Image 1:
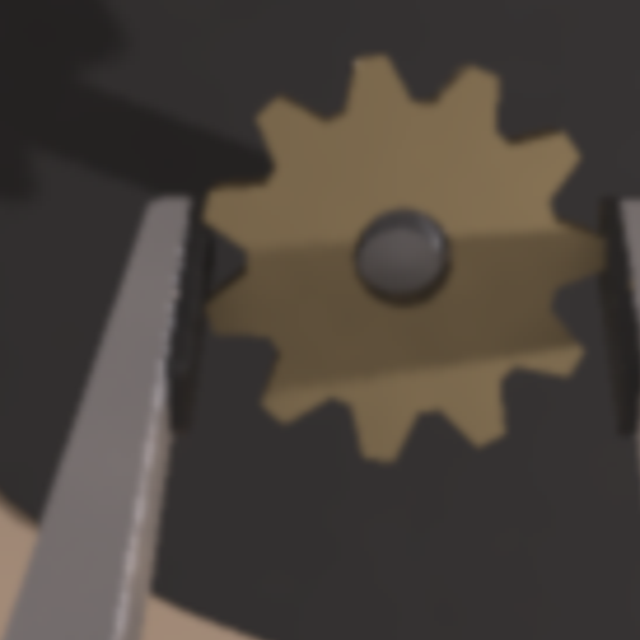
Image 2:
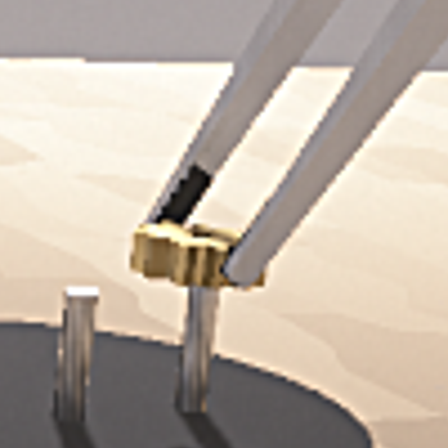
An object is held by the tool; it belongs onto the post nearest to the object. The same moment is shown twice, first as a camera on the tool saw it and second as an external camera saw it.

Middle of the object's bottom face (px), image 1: [399, 244]
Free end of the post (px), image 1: [399, 274]
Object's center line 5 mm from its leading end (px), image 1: [401, 251]
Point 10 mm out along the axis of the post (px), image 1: [399, 286]
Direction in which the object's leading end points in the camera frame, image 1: [-0.03, -0.02, 1.00]
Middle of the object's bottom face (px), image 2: [196, 276]
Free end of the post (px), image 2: [205, 284]
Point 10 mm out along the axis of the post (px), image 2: [210, 241]
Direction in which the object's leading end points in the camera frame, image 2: [-0.11, 0.96, 0.25]
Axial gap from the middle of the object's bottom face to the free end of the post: 2 mm
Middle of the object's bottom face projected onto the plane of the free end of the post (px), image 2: [195, 284]
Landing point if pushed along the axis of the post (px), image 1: [399, 243]
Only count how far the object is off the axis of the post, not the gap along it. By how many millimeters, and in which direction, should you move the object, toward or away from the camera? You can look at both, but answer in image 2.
1 mm away from the camera
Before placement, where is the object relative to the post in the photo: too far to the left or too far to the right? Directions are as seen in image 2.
It's too far to the left.
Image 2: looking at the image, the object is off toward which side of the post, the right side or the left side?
the left side
